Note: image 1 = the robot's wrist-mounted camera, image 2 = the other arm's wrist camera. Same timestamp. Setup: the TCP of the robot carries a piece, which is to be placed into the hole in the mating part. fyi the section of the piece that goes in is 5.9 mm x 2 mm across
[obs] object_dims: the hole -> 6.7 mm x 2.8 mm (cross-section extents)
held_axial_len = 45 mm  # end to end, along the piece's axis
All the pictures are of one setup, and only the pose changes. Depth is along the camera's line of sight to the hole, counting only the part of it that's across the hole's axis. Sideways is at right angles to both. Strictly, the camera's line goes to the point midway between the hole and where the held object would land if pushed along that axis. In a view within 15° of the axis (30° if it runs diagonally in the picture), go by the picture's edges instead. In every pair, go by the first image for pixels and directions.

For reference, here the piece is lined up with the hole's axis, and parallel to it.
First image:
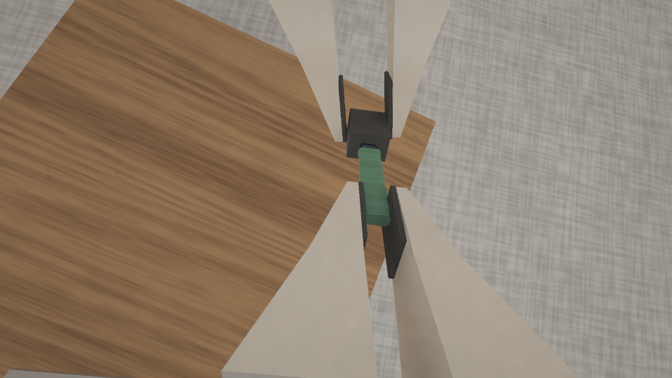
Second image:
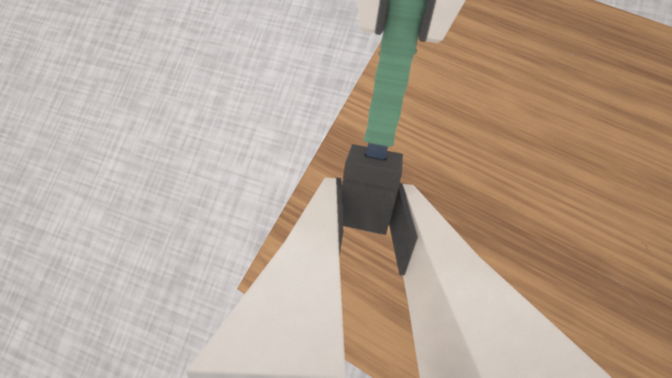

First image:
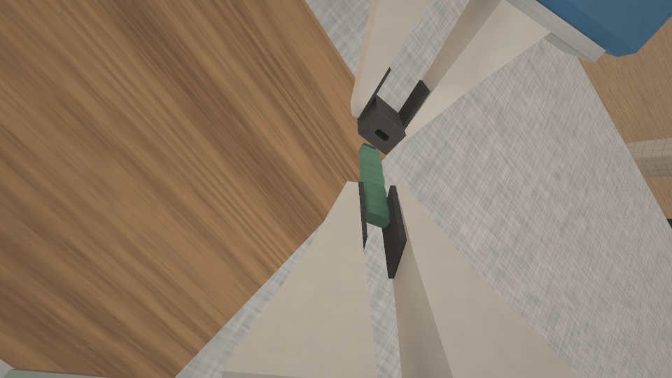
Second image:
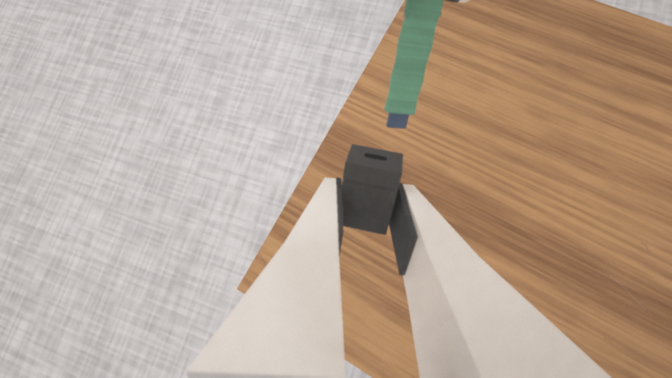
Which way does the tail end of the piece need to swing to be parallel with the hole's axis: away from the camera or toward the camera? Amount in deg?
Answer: 0 degrees
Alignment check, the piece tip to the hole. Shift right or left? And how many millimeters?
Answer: 6.1 mm right
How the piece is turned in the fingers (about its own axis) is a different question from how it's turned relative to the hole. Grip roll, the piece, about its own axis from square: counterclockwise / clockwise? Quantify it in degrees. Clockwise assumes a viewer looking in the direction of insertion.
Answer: 17 degrees clockwise

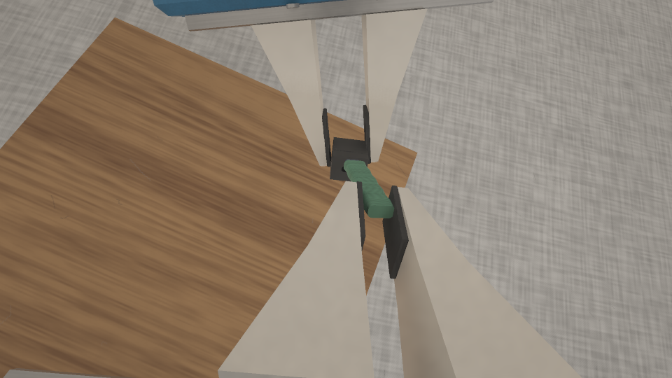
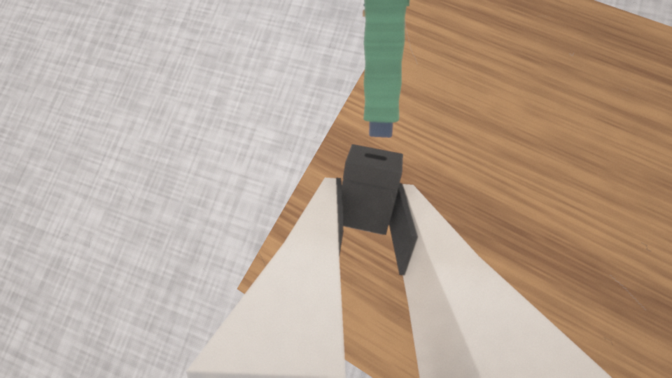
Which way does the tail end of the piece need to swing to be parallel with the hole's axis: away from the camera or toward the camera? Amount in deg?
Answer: 5 degrees away
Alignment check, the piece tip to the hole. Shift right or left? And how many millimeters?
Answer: 1.6 mm left
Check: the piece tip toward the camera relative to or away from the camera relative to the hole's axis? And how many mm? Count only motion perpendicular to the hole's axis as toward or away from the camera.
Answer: 8.7 mm toward
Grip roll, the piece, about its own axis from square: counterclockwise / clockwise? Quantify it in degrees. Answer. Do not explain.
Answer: 0 degrees

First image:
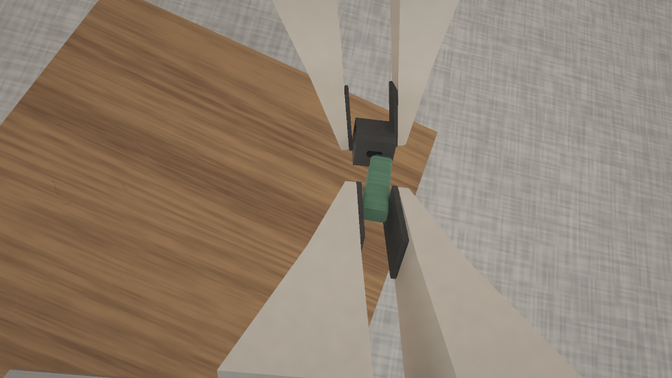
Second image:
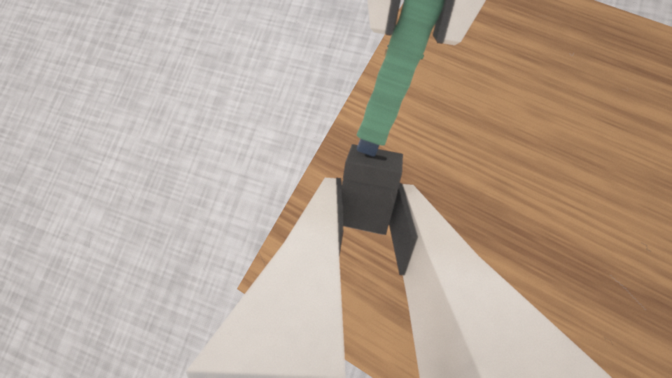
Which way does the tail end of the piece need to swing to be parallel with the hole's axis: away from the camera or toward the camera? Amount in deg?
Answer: 7 degrees away
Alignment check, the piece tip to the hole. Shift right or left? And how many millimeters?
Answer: 2.7 mm left
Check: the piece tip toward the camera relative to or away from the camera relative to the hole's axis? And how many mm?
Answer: 1.6 mm away
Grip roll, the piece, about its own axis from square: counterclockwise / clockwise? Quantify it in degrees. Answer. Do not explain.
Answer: 1 degree counterclockwise

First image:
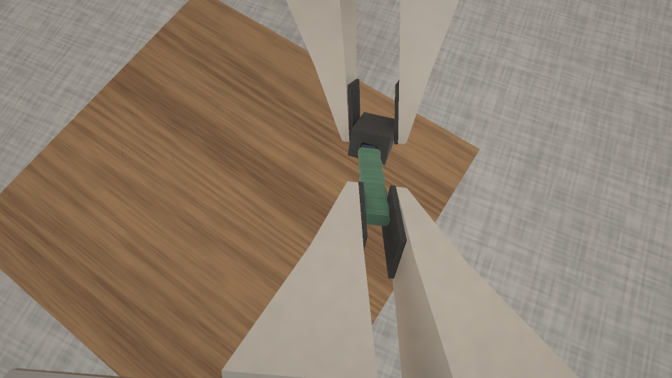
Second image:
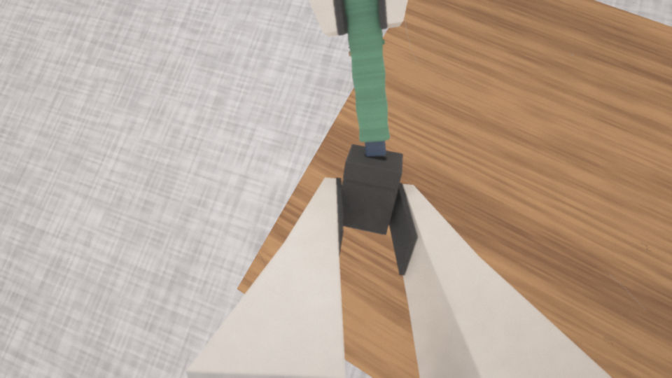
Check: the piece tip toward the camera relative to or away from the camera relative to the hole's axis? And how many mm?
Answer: 0.4 mm toward
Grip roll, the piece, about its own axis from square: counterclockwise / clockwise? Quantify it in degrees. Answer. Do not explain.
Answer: 0 degrees

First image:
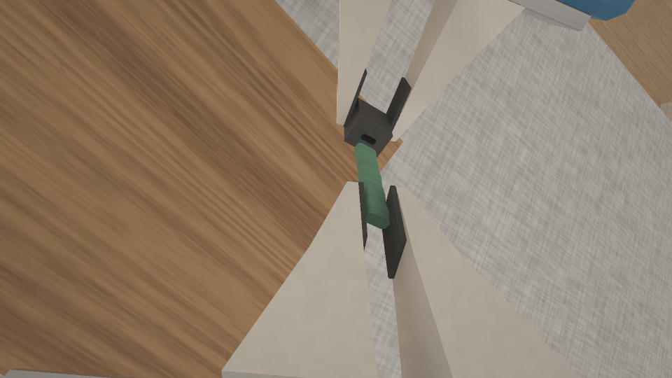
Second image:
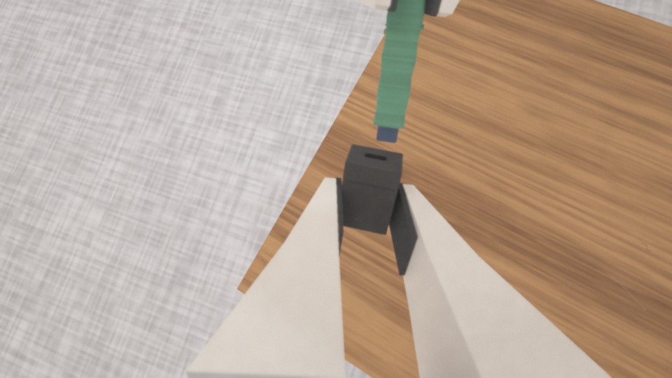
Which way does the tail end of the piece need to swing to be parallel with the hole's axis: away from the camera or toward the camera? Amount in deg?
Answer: 3 degrees toward
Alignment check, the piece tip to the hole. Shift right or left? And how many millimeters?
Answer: 2.0 mm right
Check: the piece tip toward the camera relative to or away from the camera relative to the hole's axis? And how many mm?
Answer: 0.7 mm toward
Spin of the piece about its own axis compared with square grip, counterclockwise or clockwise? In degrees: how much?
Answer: 25 degrees clockwise
